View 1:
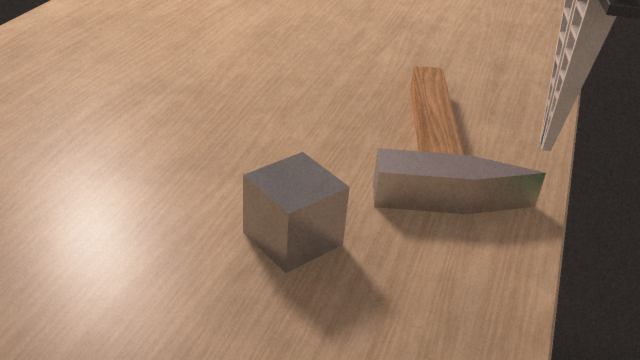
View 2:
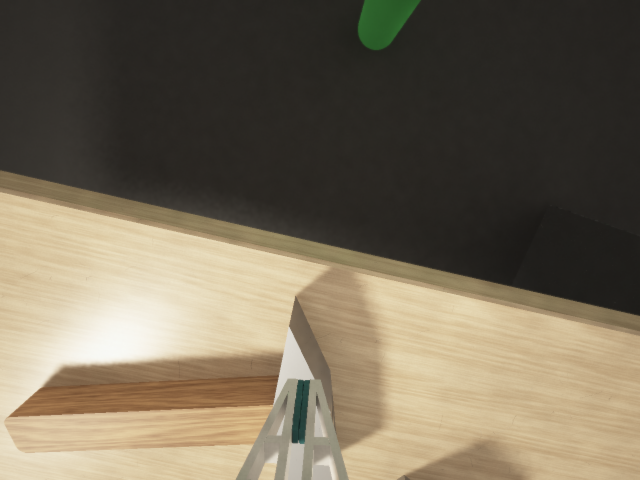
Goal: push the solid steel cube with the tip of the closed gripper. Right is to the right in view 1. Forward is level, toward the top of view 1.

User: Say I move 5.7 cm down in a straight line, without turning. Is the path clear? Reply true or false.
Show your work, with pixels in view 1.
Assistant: Path of the gripper's tip: (545, 145) to (525, 211)
Height above the table: 5.8 cm to 0.1 cm
After 2.8 cm, a finger hits the hammer at (530, 174).
Answer: false
